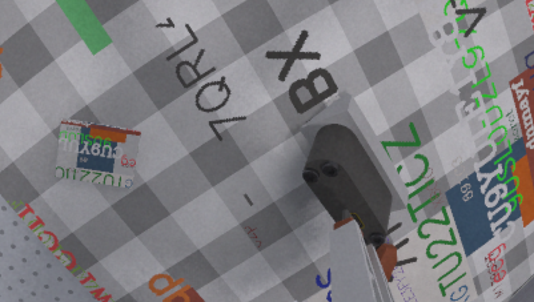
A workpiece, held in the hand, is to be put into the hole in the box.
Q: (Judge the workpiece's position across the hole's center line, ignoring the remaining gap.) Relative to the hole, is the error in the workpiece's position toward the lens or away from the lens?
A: Toward the lens
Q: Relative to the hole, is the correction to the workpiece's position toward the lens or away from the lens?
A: Away from the lens
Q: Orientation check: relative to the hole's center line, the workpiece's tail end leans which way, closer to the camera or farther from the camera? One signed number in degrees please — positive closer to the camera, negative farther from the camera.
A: 7
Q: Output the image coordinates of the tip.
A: (348, 216)
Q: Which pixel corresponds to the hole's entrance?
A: (356, 220)
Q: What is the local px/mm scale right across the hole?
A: 2.4
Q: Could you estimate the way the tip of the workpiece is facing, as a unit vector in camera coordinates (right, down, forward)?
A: [0.16, -0.63, 0.76]
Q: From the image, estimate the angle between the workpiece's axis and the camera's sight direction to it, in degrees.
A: 42
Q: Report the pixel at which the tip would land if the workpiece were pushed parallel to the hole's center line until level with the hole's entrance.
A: (350, 210)
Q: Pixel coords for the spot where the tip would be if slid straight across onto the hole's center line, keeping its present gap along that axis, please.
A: (355, 226)
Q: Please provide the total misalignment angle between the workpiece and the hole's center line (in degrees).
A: 11
